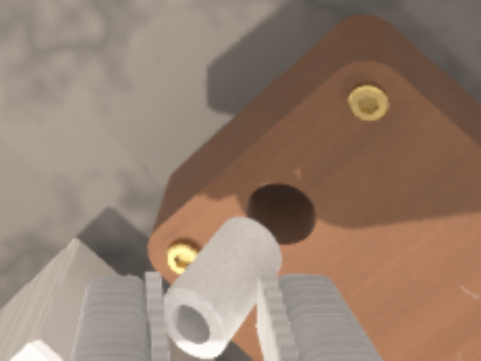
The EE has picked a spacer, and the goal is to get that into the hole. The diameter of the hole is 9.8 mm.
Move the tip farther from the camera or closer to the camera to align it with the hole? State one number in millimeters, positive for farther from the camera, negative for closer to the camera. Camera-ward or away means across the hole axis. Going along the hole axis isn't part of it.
-0.2

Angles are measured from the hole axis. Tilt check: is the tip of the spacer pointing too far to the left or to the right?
right

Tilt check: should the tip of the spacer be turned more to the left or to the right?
left

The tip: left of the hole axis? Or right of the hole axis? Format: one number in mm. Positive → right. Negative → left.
-3.5

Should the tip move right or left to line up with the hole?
Right

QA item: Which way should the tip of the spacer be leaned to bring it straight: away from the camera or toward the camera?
The tip should be leaned 3° away from the camera.

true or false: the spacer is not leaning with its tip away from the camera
true
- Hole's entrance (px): [280, 214]
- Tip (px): [250, 248]
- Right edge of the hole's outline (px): [316, 221]
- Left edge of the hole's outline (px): [246, 207]
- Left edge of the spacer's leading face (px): [219, 233]
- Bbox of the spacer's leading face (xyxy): [219, 216, 281, 279]
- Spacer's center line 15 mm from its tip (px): [196, 318]
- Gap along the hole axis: 8.4 mm
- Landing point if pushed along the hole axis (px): [255, 210]
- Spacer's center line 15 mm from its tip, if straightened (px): [238, 328]
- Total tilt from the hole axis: 20 deg
